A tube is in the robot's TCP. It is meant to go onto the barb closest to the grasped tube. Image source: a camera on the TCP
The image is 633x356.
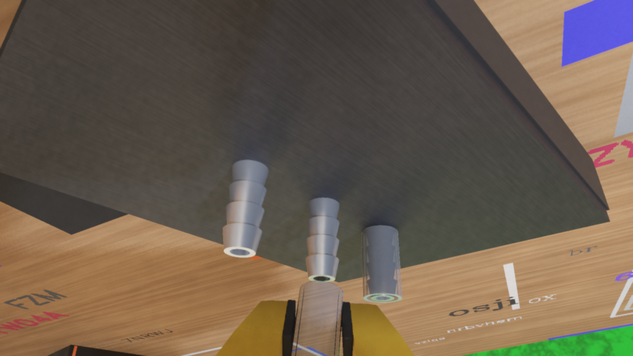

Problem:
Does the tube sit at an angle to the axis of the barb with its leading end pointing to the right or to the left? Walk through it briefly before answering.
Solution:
Leading end at (321, 291)
10 mm back along its center line: (318, 322)
If it were straight, that would be at (320, 324)
The difference has a component of 2.3 px to the left
At about 3.39 px/mm, that's 2.3 / 3.39 = 0.7 mm
Its tail end leans asin(0.7 / 10) = 4° that way, so its leading end points to the right
Final answer: right
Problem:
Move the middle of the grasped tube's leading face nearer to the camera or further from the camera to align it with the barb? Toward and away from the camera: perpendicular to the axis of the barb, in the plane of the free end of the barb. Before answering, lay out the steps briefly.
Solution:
Leading end at (321, 291), barb at (321, 278)
Gap along the axis ≈ 3.1 mm
Pushed straight on, it lands at (321, 281)
Its miss has a component of 2.6 px further from the camera
Scale that way ≈ 0.9 px/mm
Offset = 2.6 / 0.9 = 2.9 mm
Final answer: nearer
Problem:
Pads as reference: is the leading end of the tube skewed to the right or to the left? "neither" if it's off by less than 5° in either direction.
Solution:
neither
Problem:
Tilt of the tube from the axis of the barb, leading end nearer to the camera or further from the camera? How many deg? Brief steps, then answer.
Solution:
If it were straight, the tube would be seen about 76° from end-on
It's seen about 63° from end-on
Its tail end leans 76 - 63 = 13° nearer to the camera, so its leading end points further from the camera
Final answer: 13° further
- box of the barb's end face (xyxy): [308, 274, 335, 282]
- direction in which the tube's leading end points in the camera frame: [0.10, -0.74, 0.67]
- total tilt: 14°
